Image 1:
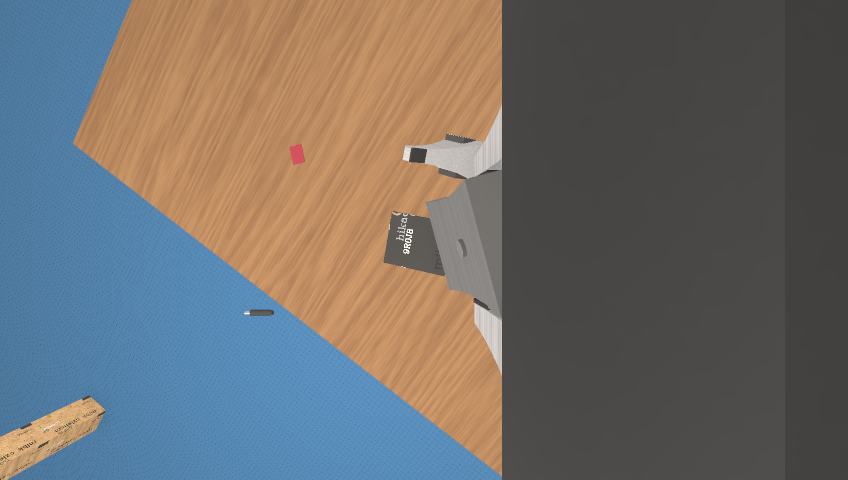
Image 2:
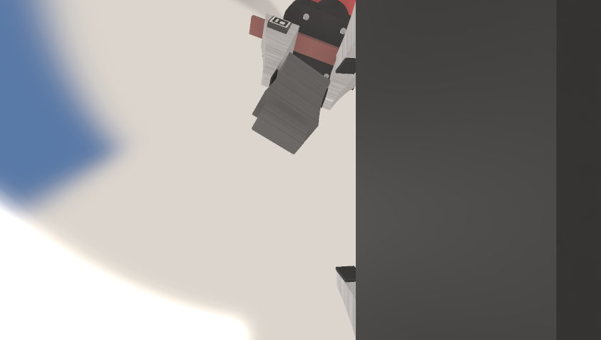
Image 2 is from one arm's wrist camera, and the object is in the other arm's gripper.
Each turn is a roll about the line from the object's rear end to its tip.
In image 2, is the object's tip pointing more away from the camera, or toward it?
toward
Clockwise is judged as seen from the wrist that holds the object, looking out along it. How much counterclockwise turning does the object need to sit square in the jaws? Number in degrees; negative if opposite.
-15.5
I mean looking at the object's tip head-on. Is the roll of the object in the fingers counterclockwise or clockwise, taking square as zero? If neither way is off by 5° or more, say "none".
clockwise
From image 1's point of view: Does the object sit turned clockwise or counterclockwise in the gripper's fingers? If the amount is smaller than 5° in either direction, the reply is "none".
counterclockwise
